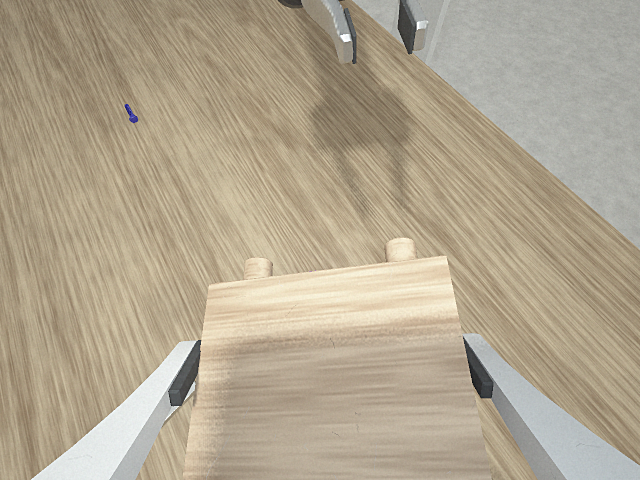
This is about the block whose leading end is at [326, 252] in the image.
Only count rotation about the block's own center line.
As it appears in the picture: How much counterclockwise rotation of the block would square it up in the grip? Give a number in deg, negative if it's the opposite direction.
-13
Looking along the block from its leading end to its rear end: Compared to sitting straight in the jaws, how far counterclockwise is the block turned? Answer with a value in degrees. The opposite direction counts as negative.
-13
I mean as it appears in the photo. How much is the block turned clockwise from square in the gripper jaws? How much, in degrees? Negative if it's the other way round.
-13
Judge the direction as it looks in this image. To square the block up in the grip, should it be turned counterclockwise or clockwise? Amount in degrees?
13 degrees clockwise
